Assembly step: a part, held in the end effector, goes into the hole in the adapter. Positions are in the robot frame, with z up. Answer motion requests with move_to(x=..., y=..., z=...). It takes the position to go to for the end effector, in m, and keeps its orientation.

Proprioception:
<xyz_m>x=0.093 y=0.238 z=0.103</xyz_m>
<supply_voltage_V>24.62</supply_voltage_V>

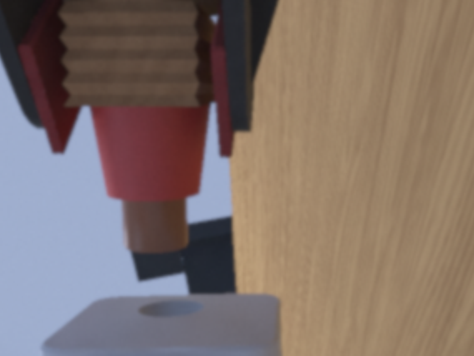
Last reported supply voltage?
24.62 V
